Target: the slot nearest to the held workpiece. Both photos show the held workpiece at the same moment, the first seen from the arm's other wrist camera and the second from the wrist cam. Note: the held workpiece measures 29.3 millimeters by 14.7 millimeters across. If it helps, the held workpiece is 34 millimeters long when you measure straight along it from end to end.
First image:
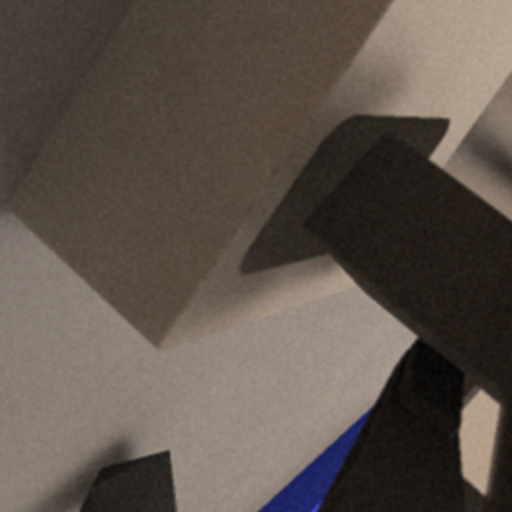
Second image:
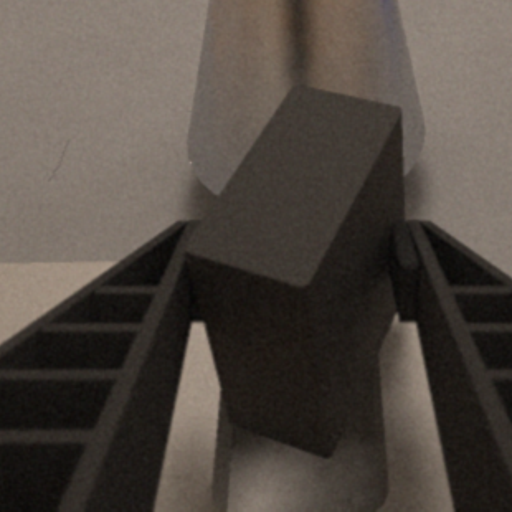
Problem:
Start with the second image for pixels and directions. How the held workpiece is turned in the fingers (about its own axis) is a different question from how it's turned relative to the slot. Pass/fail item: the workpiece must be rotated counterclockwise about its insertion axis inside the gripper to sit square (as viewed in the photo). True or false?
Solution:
True
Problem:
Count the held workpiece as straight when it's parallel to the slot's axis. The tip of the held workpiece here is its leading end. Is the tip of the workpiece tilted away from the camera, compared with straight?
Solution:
Yes
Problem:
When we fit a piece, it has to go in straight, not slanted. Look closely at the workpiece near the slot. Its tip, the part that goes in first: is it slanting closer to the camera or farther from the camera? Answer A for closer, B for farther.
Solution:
B
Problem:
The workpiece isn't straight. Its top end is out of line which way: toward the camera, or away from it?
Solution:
toward
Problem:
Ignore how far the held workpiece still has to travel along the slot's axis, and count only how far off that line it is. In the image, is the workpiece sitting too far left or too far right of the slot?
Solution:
Right
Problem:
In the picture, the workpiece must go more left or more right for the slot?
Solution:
More left
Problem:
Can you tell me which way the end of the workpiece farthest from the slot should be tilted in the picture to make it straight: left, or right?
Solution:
Right
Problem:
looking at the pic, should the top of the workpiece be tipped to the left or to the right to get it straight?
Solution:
right
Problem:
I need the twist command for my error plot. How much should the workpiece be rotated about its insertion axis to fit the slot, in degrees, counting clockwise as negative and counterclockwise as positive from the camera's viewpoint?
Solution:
24°
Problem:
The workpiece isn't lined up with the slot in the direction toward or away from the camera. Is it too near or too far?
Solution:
Too far
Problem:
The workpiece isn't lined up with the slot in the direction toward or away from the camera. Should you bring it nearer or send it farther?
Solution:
Nearer
